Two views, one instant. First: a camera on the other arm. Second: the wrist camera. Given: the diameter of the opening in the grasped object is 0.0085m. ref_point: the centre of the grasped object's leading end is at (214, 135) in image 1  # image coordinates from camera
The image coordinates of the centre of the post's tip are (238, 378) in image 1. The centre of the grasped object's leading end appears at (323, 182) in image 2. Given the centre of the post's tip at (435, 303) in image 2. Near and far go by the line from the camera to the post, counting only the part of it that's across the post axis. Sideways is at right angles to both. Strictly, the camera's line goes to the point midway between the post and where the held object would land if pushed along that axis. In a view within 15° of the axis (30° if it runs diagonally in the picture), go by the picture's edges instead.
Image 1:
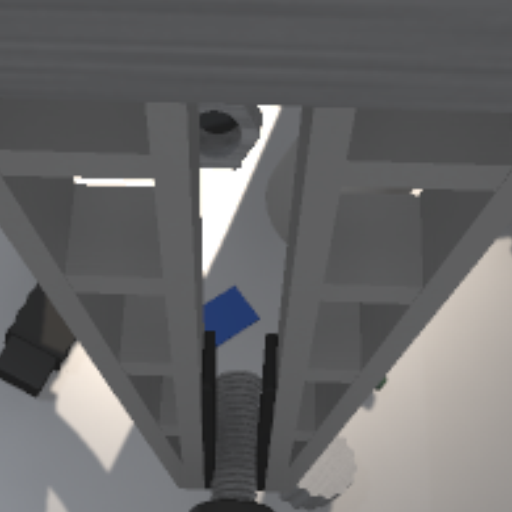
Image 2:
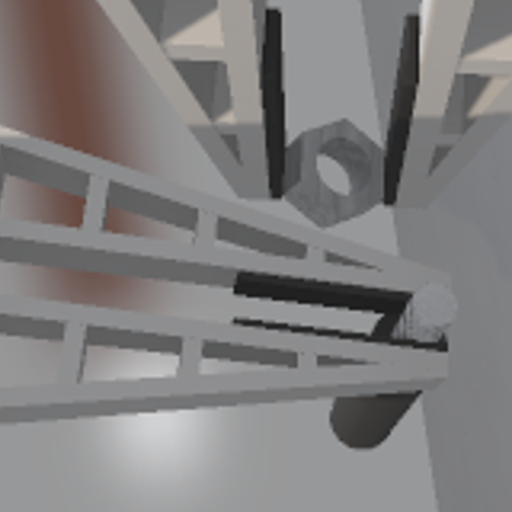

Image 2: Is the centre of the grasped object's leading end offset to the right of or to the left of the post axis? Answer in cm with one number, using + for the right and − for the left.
-2.35
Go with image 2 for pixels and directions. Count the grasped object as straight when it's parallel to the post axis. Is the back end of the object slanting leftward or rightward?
It slants rightward.
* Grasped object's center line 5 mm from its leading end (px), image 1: (216, 116)
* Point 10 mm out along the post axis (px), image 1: (240, 326)
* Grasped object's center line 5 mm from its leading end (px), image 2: (338, 170)
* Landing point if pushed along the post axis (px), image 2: (301, 258)
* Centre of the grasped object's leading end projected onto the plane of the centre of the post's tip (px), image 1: (205, 312)
